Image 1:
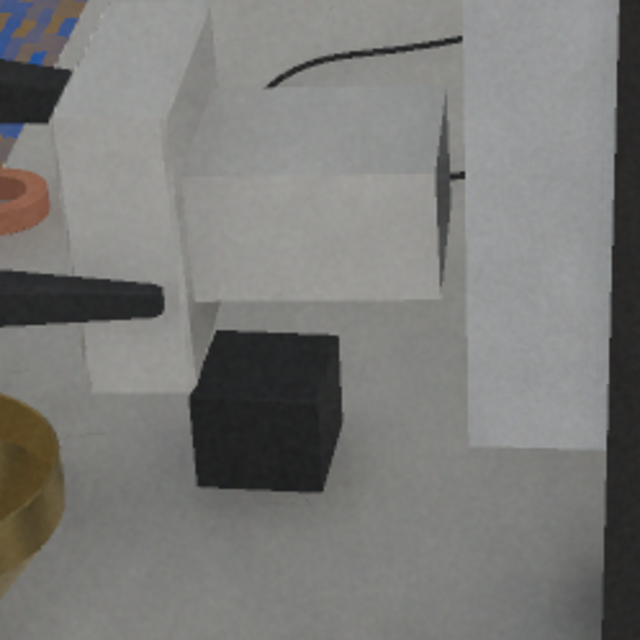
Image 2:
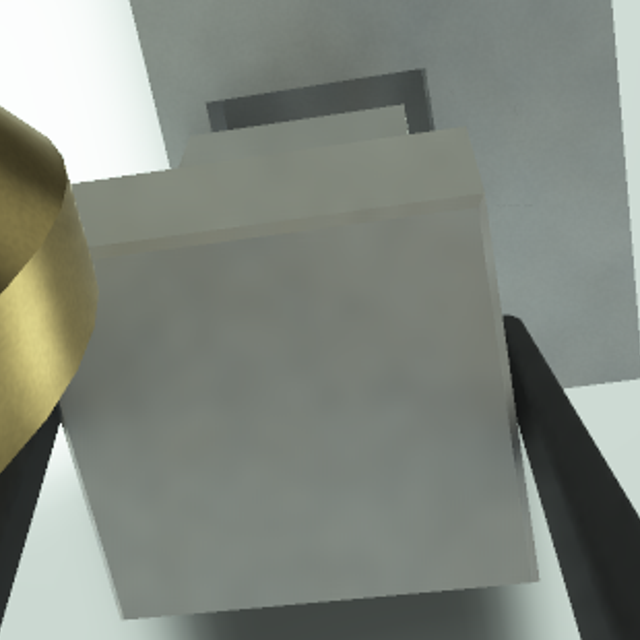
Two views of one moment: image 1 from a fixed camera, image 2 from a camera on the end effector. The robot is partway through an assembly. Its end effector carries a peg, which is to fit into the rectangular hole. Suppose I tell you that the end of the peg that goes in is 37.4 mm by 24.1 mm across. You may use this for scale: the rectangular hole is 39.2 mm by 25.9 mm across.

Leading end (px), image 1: (443, 190)
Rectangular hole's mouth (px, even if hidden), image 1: (477, 195)
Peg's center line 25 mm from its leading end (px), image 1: (303, 191)
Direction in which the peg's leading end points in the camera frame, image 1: [1.00, 0.00, -0.05]
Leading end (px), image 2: (308, 182)
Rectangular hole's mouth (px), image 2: (326, 151)
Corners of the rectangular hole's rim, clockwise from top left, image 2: (205, 102), (425, 67), (445, 199), (234, 229)
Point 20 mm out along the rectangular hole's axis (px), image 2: (327, 206)
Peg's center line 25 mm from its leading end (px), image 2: (301, 258)
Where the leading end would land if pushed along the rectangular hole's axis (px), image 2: (308, 167)
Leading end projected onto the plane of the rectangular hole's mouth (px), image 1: (475, 190)

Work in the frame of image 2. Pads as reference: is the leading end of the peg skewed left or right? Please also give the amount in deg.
Right, 3°

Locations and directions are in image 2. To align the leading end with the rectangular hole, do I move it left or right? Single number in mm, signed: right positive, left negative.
3.3

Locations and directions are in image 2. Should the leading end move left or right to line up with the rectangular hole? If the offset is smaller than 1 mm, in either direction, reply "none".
Right

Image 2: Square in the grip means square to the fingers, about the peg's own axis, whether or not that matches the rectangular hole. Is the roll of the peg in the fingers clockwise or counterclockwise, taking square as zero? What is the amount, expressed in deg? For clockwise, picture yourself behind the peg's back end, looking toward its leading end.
Counterclockwise, 11°

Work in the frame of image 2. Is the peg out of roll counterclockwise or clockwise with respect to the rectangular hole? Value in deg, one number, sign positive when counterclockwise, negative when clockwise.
0

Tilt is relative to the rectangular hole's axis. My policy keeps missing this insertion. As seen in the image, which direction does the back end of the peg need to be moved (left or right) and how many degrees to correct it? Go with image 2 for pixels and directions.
Right, 2 degrees

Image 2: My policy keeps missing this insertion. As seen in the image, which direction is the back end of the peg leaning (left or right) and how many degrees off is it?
Left, 2 degrees

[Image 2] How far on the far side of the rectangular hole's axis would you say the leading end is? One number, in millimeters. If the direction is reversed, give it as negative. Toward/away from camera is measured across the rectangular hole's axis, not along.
3.3

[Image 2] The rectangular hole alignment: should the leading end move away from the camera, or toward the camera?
Toward

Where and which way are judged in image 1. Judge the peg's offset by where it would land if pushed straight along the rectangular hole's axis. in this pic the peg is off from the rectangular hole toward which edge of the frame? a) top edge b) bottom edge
a

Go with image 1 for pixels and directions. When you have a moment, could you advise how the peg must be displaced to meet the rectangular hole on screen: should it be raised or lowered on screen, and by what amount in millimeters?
Lowered, 0.7 mm
